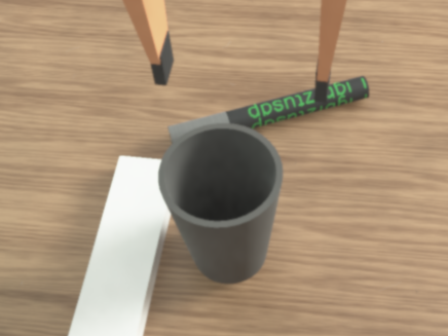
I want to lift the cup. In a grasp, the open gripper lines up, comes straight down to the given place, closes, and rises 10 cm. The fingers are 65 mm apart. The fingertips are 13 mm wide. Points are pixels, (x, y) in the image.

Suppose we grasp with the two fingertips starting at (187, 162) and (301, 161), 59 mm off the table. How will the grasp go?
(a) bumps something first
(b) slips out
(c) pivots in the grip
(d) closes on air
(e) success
a
